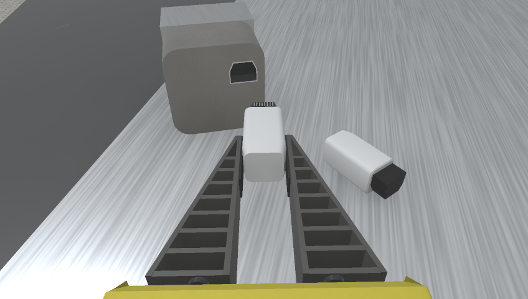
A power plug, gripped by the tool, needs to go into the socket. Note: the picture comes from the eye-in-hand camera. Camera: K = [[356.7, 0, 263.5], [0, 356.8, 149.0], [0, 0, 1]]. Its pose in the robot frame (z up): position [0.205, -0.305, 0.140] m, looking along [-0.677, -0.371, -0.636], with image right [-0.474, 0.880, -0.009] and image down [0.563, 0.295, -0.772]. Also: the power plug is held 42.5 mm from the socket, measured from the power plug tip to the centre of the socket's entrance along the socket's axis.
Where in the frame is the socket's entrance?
x=243, y=72
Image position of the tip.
x=263, y=112
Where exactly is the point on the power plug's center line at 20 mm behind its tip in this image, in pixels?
x=263, y=134
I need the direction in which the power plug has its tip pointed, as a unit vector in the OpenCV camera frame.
[-0.01, -0.61, 0.80]
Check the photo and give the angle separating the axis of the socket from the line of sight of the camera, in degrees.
28
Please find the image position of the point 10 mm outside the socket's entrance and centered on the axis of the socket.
x=246, y=80
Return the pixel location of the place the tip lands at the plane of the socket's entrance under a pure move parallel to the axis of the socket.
x=249, y=73
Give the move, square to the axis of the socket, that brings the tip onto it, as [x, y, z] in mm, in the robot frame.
[2.4, -2.9, 1.3]
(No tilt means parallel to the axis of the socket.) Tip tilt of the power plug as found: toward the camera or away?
As found, the tip is tilted 5° away from the camera.
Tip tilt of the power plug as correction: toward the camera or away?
As correction, the tip should be tilted 5° toward the camera.
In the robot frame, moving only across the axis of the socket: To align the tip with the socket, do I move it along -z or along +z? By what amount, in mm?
1 mm +z
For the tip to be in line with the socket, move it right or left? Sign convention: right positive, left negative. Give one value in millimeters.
-3
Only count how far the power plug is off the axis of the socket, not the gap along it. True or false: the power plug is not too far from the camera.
False
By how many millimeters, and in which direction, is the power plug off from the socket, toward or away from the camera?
2 mm away from the camera
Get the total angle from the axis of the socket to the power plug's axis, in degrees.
11
